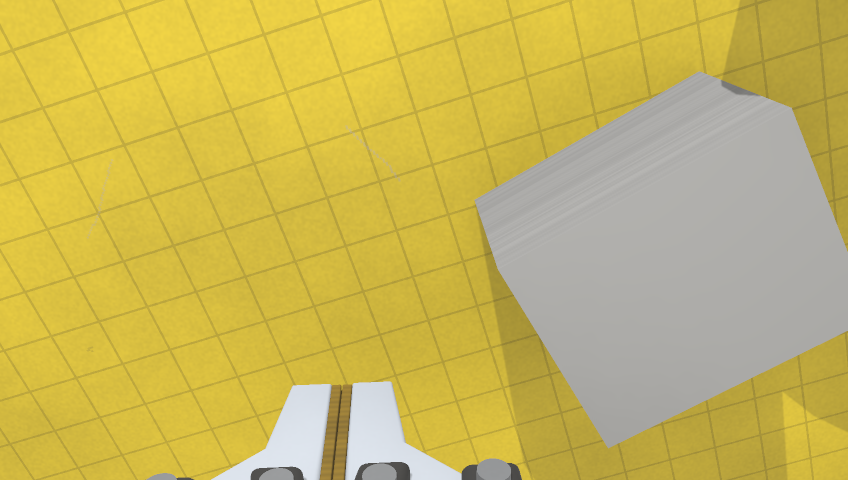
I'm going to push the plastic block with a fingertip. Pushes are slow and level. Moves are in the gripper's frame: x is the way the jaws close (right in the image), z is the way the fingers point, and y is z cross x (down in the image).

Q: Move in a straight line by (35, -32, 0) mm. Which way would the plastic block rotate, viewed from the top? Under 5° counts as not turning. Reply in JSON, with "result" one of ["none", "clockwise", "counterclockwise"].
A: {"result": "clockwise"}
